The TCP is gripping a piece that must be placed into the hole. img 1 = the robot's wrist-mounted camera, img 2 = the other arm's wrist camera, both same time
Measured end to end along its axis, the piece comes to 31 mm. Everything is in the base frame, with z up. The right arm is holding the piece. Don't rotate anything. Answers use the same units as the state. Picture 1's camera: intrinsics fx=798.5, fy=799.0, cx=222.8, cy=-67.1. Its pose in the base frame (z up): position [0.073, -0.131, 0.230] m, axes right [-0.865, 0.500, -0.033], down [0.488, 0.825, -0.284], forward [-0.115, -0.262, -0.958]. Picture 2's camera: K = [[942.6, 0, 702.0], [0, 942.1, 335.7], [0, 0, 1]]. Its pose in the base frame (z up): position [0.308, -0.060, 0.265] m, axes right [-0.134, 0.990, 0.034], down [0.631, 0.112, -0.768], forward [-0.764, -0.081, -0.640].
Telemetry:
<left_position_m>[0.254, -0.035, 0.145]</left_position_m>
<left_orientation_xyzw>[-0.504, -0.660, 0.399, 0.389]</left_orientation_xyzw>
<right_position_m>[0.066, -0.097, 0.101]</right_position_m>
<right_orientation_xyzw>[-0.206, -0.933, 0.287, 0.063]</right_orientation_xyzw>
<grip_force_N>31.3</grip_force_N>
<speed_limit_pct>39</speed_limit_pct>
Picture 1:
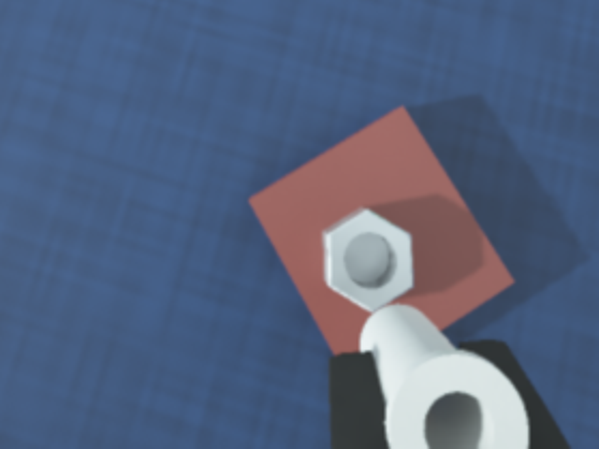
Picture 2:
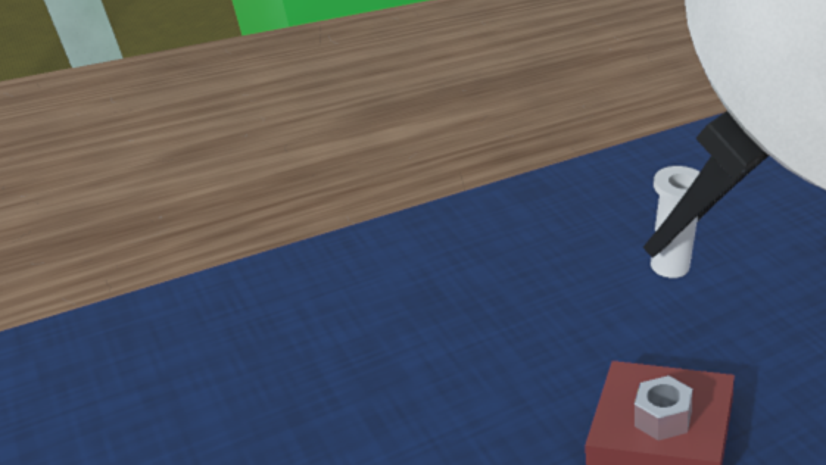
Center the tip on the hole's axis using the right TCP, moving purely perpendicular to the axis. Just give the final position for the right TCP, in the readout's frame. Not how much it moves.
[0.059, -0.100, 0.101]

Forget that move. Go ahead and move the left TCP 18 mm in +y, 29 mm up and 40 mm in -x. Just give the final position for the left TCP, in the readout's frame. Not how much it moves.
[0.214, -0.017, 0.174]
